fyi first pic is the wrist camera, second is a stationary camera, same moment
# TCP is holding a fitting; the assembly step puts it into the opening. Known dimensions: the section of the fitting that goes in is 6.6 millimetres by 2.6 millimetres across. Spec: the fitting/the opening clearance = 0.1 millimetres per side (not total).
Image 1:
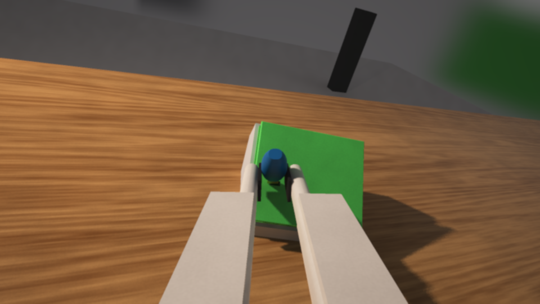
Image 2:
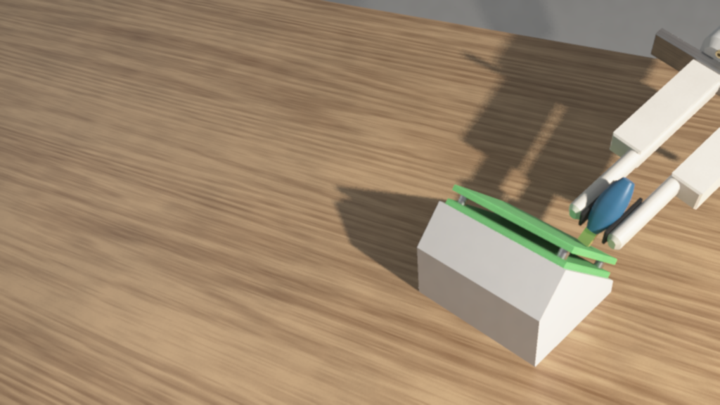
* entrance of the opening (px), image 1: [274, 182]
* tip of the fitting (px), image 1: [272, 181]
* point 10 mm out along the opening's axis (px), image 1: [278, 180]
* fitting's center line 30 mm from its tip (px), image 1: [274, 161]
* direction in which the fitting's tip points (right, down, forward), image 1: [-0.03, 0.44, 0.90]
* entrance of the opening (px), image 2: [580, 243]
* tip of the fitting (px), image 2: [583, 242]
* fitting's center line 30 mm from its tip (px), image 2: [618, 195]
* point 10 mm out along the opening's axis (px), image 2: [589, 225]
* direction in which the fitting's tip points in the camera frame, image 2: [-0.46, 0.80, 0.38]
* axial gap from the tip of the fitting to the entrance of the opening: 0.9 mm
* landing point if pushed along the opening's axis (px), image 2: [582, 244]
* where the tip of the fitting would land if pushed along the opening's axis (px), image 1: [272, 181]
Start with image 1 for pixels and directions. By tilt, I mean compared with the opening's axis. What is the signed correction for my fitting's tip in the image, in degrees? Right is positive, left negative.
-11.1°
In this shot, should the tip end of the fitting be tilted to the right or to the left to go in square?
It should be tilted to the left.
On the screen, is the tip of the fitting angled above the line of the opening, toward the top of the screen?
No
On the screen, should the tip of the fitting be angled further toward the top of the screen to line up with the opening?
Yes
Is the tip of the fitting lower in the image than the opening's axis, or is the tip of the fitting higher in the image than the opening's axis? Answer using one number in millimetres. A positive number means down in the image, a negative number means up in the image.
-0.6
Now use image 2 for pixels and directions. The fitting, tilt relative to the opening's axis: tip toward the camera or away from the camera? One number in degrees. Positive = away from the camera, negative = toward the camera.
12.6
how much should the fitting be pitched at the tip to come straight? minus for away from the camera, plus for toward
+12.6°
